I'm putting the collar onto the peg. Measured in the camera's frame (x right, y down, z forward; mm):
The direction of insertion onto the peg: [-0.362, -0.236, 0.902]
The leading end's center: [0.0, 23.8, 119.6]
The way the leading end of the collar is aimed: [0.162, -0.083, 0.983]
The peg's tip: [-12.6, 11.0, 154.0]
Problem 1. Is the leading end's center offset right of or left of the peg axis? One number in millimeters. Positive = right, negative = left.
-1
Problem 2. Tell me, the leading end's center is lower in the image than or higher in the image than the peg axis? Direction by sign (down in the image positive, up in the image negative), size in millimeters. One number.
4
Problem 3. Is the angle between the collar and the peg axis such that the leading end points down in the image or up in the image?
Down
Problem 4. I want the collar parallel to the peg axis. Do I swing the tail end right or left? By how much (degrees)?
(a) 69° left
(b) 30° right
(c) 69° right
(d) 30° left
b
